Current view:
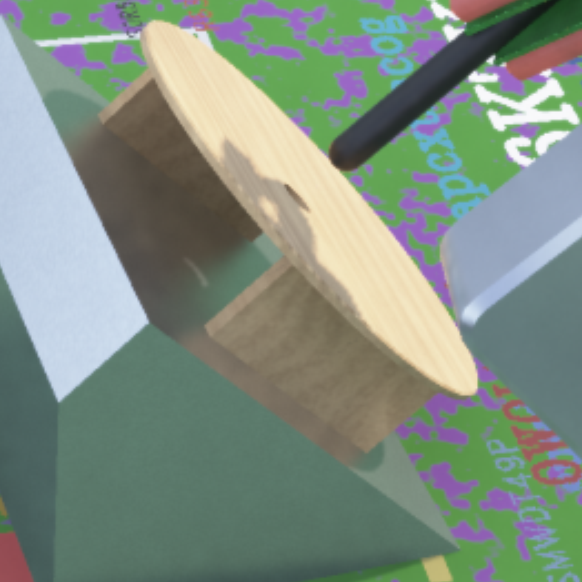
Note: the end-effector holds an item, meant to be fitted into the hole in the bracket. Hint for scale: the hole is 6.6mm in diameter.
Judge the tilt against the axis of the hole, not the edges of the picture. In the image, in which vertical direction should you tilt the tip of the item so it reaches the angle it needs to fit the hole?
Down

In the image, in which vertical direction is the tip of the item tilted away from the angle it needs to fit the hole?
Up
